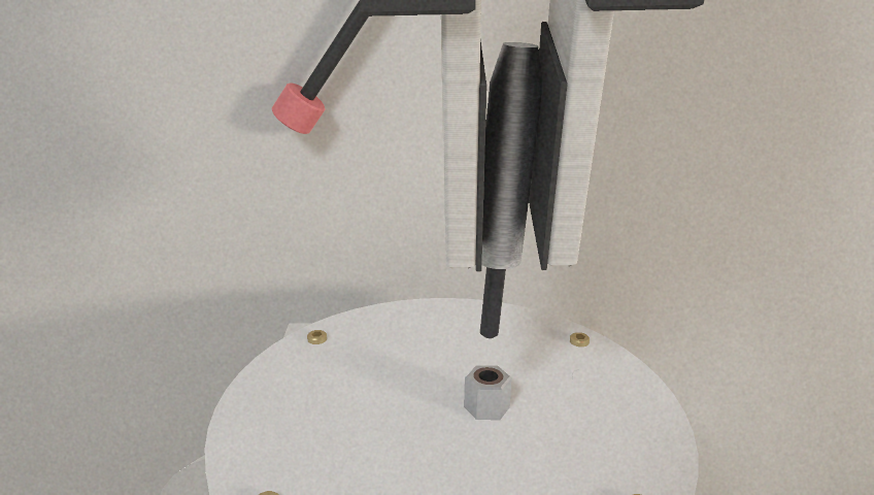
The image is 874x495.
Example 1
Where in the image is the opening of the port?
(488, 375)
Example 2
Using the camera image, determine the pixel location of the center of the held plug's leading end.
(488, 335)
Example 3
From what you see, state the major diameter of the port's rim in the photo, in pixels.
20
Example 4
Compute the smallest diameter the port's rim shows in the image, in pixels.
11
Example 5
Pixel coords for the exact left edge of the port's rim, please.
(478, 375)
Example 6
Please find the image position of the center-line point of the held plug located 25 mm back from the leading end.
(500, 226)
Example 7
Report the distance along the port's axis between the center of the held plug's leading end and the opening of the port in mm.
14 mm
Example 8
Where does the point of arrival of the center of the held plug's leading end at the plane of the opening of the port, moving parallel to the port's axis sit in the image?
(486, 389)
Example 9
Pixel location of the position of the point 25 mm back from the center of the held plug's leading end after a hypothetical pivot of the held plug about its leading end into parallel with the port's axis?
(494, 226)
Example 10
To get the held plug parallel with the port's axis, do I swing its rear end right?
no
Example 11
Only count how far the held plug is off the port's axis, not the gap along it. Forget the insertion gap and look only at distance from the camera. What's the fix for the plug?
Move it away from the camera.
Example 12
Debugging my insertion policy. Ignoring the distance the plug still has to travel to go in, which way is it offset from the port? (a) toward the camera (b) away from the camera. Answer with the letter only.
a
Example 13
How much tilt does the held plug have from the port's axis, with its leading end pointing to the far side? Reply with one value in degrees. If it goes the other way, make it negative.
0
